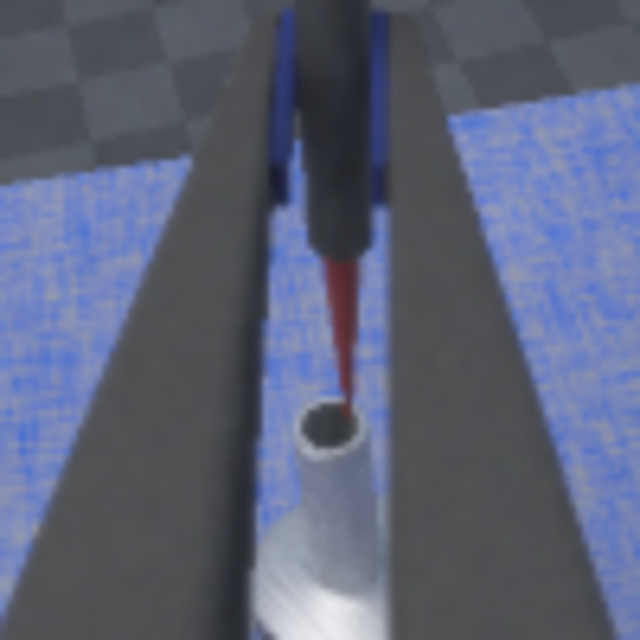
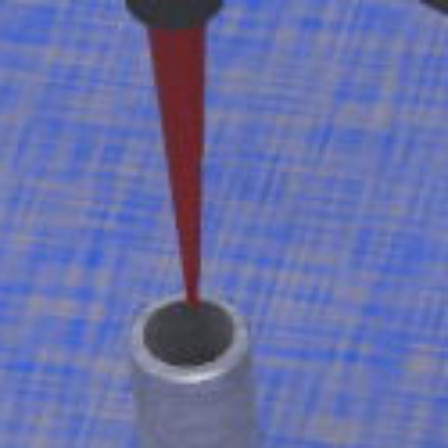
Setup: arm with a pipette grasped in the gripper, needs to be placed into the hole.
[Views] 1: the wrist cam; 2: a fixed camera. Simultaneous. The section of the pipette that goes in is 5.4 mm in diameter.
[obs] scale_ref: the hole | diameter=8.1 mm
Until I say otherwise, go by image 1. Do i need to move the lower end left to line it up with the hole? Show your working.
Lower end at (348, 416), hole at (330, 425)
Gap along the axis ≈ 1.0 mm
Pushed straight in, it lands at (349, 421)
Its miss has a component of 19.2 px right
Scale that way ≈ 7.3 px/mm
Offset = 19.2 / 7.3 = 2.6 mm
Answer: Yes
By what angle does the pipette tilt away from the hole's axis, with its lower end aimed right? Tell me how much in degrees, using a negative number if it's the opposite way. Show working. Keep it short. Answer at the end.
Lower end at (348, 416)
50 mm back along its center line: (337, 153)
If it were straight, that would be at (321, 153)
The difference has a component of 16.3 px right
At about 8.69 px/mm, that's 16.3 / 8.69 = 1.9 mm
Its upper end leans asin(1.9 / 50) = 2° that way, so its lower end points left
Answer: -2
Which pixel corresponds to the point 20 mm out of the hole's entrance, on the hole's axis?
(318, 332)
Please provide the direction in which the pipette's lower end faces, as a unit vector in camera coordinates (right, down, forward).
[-0.02, 0.79, 0.62]
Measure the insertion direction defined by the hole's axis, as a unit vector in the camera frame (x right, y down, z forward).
[0.02, 0.78, 0.62]
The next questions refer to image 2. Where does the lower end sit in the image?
(193, 302)
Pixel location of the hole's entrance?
(189, 333)
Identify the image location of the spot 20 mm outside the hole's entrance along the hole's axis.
(176, 174)
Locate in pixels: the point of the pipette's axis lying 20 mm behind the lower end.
(183, 137)
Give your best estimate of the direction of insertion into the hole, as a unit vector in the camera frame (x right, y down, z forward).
[-0.01, 0.67, 0.74]
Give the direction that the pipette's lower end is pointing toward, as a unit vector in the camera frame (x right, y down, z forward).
[-0.03, 0.70, 0.71]
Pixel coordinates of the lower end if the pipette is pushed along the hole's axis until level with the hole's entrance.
(193, 310)
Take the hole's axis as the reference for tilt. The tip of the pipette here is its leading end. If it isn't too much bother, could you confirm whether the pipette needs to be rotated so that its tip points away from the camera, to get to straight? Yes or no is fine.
Yes
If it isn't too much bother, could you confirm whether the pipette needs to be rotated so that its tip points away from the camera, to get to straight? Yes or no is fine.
Yes
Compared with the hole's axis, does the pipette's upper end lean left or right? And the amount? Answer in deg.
1° right
